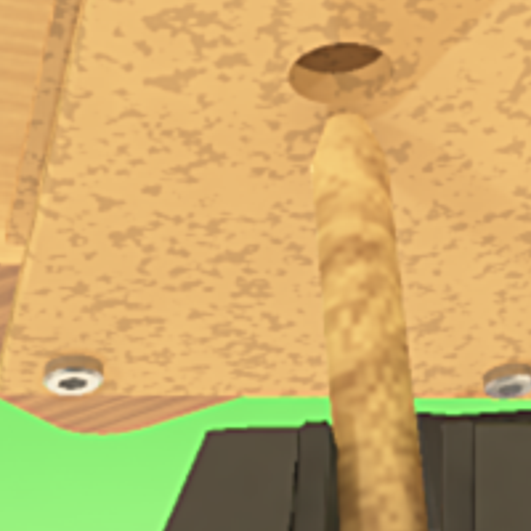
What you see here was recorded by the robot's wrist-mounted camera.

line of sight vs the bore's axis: 54.8 degrees
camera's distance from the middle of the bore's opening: 9.5 cm
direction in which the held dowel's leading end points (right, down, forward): [-0.13, -0.86, 0.50]
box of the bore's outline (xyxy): [288, 42, 393, 104]
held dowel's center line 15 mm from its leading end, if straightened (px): (366, 333)
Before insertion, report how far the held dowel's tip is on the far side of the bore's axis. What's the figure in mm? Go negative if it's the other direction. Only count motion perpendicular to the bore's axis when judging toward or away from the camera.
5.0
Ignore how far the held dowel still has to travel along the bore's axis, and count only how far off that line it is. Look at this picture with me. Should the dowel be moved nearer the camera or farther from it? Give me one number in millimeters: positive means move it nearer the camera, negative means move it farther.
+5.0 mm
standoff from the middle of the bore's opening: 0.3 mm
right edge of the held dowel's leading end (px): (364, 119)
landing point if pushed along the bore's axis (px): (345, 117)
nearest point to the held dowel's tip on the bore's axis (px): (341, 78)
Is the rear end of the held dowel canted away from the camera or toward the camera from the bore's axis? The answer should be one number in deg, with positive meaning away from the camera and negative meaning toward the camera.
8.0
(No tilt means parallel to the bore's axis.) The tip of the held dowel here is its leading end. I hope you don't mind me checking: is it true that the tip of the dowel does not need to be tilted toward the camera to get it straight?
Yes
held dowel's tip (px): (345, 121)
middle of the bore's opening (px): (341, 74)
